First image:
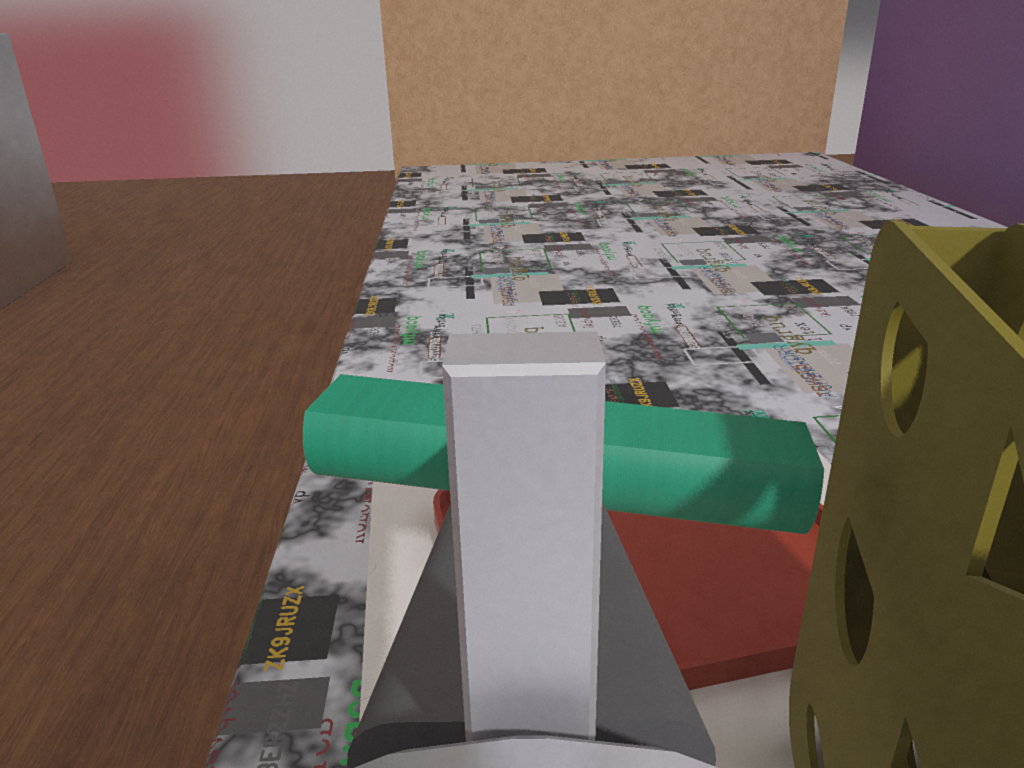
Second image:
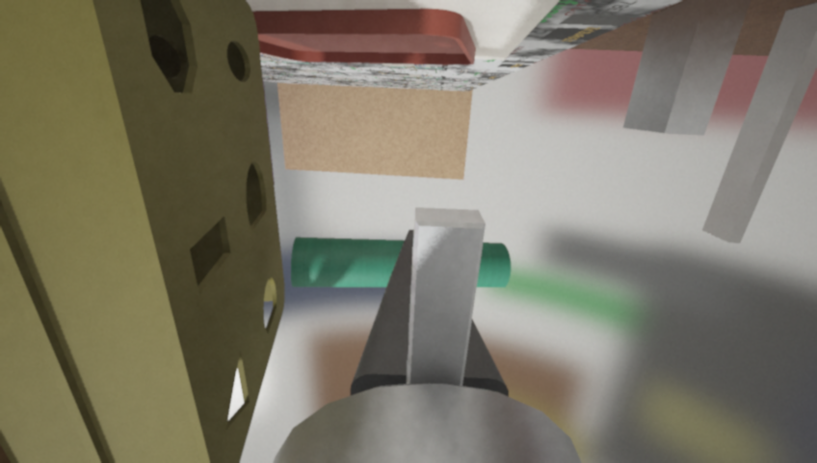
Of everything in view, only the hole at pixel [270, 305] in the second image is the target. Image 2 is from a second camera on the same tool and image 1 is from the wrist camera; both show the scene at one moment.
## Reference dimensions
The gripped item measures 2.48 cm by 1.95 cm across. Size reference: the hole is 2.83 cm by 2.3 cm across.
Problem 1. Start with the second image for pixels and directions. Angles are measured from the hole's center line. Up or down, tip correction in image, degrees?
Down 3°
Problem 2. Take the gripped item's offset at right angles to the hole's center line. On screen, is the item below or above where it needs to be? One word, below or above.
above
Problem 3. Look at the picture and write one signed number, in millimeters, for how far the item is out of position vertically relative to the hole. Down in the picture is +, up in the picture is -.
-20 mm
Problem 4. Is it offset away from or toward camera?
Toward
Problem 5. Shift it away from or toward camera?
Away
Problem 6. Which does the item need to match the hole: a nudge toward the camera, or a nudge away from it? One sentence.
It needs a nudge away from the camera.
